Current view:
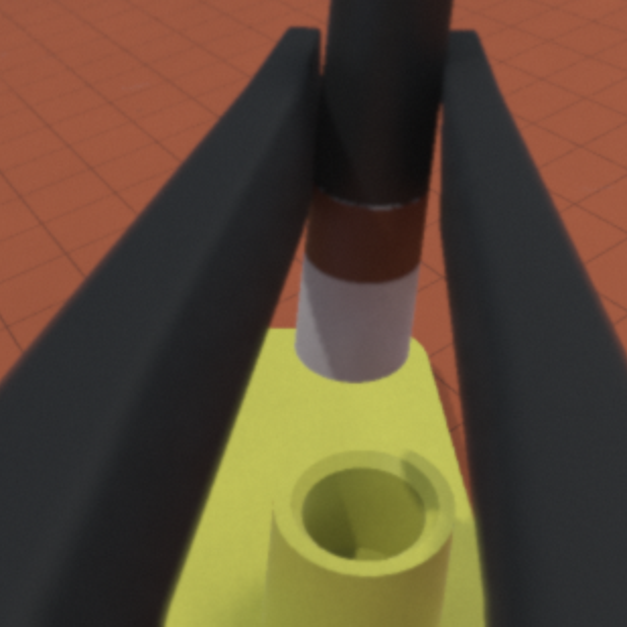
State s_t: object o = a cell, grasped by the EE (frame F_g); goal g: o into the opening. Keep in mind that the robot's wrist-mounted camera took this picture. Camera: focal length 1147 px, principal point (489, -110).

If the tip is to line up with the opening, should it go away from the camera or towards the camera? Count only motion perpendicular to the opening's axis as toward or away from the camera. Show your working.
Tip at (352, 348), opening at (365, 502)
Gap along the axis ≈ 25.3 mm
Pushed straight in, it lands at (332, 520)
Its miss has a component of 20.8 px towards the camera
Scale that way ≈ 5.76 px/mm
Offset = 20.8 / 5.76 = 3.6 mm
Final answer: away

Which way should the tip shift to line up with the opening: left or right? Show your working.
Tip at (352, 348), opening at (365, 502)
Gap along the axis ≈ 25.3 mm
Pushed straight in, it lands at (332, 520)
Its miss has a component of 30.9 px left
Scale that way ≈ 7.64 px/mm
Offset = 30.9 / 7.64 = 4.0 mm
Final answer: right

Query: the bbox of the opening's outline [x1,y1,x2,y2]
[302, 458, 427, 551]

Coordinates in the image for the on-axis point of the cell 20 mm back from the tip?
(368, 203)

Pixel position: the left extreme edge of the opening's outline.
(303, 496)

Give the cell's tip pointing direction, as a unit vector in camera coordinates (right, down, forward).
[-0.13, 0.97, 0.22]

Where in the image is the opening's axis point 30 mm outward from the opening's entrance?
(390, 301)

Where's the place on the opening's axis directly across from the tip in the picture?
(386, 334)

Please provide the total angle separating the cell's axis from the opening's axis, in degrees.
0
